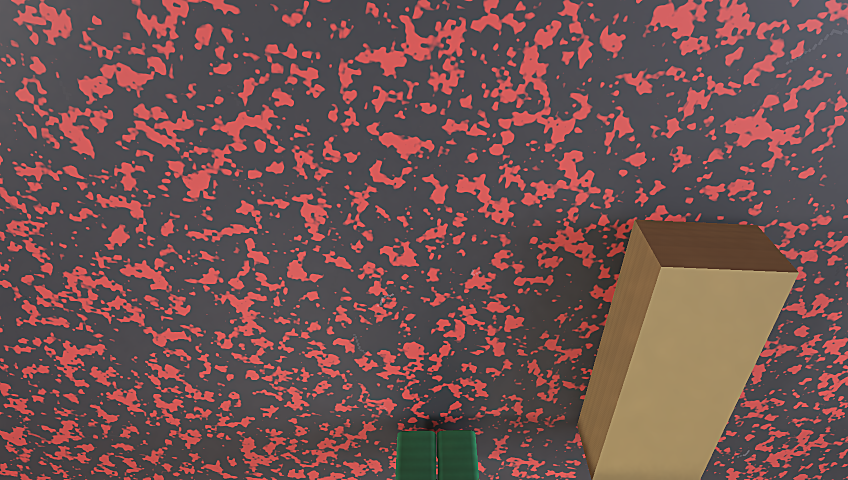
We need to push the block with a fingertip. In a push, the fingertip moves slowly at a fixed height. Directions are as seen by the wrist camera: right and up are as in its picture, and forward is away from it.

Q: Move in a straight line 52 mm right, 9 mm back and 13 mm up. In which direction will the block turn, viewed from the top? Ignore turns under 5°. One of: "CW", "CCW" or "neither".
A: CCW

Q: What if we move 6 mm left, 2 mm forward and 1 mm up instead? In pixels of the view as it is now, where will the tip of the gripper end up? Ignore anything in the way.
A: [411, 440]
